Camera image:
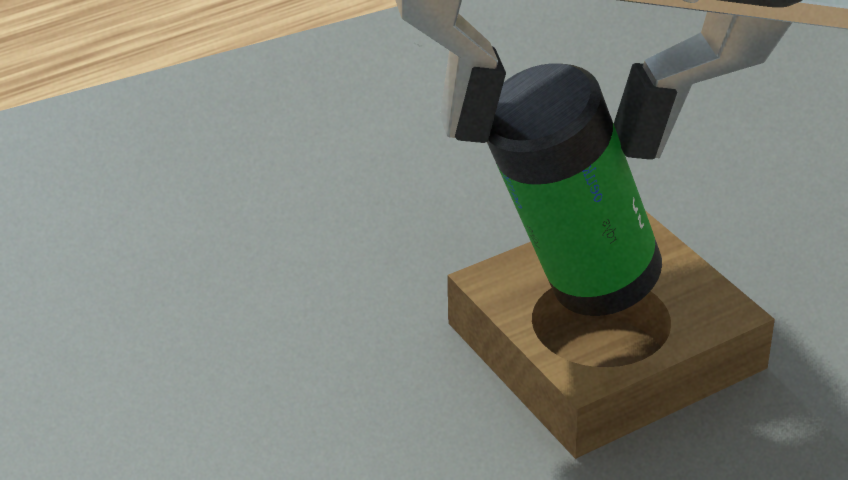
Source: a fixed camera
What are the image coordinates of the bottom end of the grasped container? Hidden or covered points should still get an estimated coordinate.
(608, 276)

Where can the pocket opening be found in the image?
(601, 319)

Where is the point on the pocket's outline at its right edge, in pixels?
(671, 324)

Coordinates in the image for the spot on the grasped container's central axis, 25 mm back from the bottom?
(583, 215)

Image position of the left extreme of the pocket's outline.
(531, 315)

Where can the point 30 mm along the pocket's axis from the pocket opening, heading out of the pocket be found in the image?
(605, 235)

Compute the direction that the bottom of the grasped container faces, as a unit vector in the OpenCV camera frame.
[0.34, 0.66, 0.67]

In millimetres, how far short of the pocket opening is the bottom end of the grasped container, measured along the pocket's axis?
15.5 mm

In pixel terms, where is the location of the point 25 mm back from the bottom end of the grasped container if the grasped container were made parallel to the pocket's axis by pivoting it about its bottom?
(612, 203)

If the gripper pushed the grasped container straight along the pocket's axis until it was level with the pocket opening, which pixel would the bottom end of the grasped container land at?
(605, 319)

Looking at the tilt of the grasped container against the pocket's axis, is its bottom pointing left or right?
Right

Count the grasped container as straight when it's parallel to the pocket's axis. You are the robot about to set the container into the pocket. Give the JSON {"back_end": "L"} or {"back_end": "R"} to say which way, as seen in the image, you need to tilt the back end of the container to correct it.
{"back_end": "R"}

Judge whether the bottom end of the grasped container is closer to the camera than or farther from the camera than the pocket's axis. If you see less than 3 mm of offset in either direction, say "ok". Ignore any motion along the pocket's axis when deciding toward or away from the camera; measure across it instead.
ok

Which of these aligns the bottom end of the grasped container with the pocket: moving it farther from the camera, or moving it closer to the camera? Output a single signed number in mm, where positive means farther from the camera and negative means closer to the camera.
-0.4

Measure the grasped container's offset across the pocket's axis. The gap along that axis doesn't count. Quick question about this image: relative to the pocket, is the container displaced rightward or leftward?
It's displaced rightward.

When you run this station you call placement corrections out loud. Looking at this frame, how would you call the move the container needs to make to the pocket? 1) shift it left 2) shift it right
1

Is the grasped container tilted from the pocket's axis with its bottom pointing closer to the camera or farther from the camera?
Farther
